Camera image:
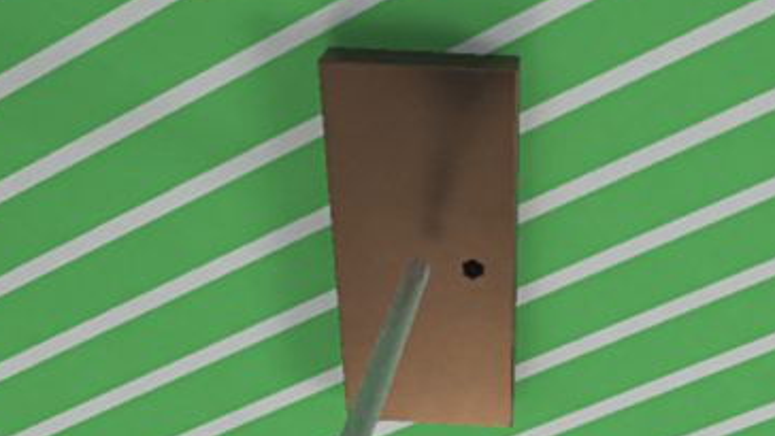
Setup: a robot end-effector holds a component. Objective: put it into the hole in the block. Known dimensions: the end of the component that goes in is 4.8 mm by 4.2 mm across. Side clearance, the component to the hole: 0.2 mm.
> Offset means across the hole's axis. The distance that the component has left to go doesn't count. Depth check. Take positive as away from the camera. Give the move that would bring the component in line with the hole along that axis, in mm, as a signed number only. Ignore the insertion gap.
+2.1

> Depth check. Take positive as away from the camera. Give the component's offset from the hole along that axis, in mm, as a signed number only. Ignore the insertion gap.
-2.1

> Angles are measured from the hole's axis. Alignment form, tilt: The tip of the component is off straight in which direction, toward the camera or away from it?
The tip is off straight by 3° away from the camera.

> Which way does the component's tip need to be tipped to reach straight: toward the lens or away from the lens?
Toward the lens, by 3°.

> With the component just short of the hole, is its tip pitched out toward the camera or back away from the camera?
Back away from the camera

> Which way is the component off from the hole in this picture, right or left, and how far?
Left, 11.2 mm
